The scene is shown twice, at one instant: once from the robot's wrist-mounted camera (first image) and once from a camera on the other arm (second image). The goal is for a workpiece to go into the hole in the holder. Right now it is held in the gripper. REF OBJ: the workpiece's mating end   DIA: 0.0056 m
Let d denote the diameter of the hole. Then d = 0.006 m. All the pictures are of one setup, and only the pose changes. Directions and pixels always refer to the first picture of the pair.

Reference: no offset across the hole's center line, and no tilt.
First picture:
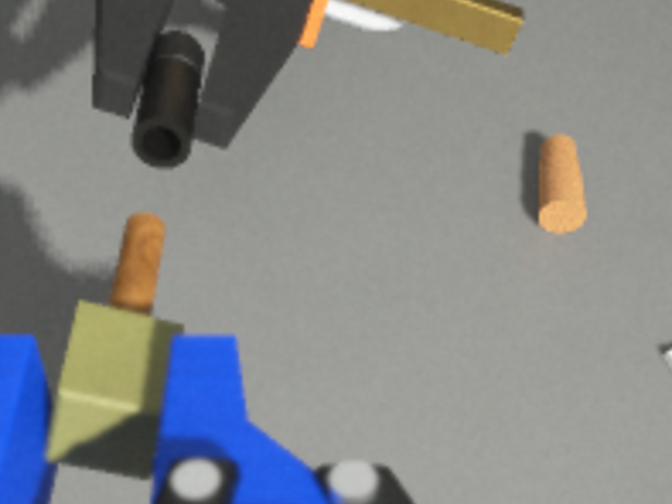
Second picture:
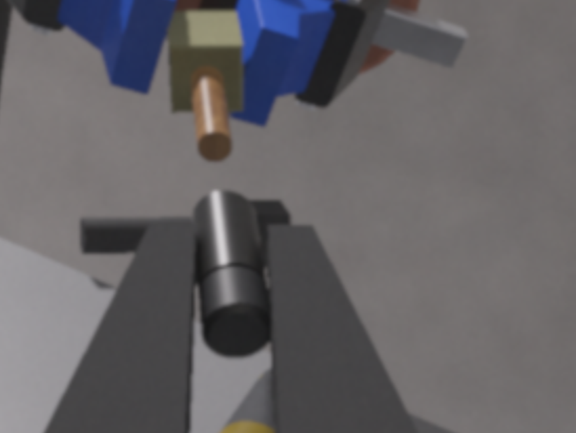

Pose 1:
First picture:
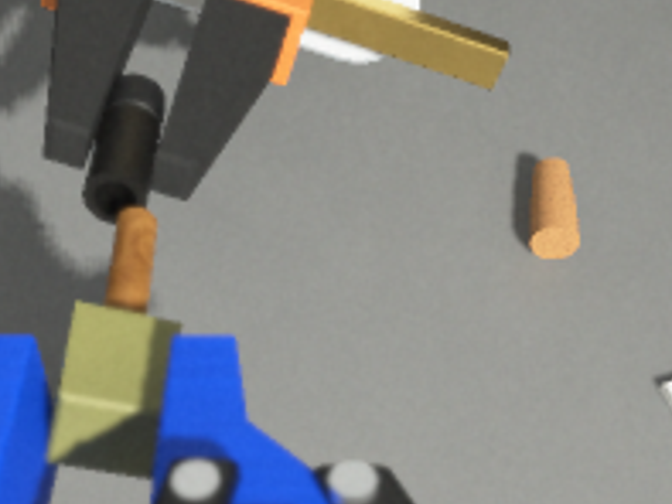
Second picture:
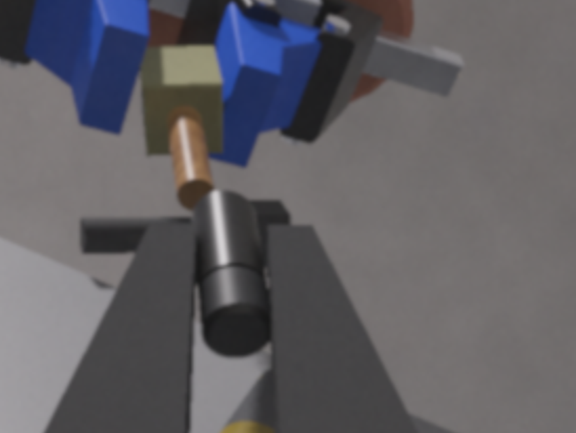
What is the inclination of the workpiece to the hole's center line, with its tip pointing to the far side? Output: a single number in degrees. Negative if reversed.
-1
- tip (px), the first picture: (137, 223)
